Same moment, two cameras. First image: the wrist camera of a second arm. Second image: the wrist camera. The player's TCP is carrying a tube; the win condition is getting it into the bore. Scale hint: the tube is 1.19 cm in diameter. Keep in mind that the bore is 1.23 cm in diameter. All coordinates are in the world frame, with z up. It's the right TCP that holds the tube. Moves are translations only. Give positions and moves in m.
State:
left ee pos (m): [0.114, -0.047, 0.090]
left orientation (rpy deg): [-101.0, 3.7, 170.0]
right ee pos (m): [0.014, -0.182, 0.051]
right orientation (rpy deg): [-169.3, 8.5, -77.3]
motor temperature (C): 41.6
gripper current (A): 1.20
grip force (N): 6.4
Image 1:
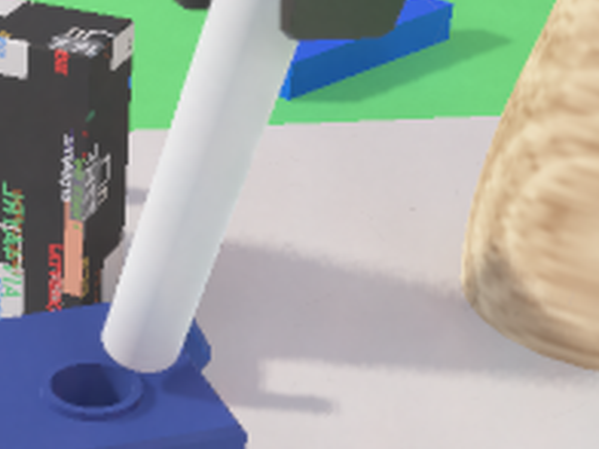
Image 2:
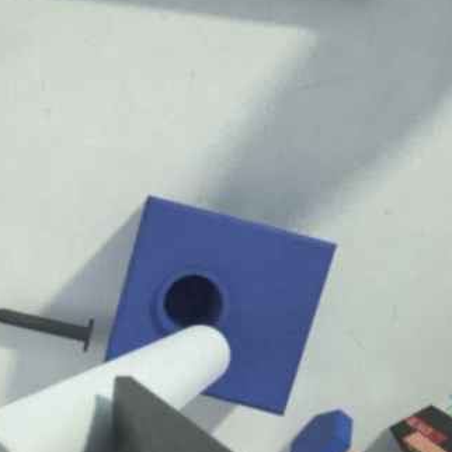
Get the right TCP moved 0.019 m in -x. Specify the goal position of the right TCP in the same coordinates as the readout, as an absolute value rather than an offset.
[-0.005, -0.182, 0.051]
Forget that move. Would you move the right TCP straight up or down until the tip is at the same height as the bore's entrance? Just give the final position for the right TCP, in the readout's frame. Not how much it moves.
[0.014, -0.182, 0.047]
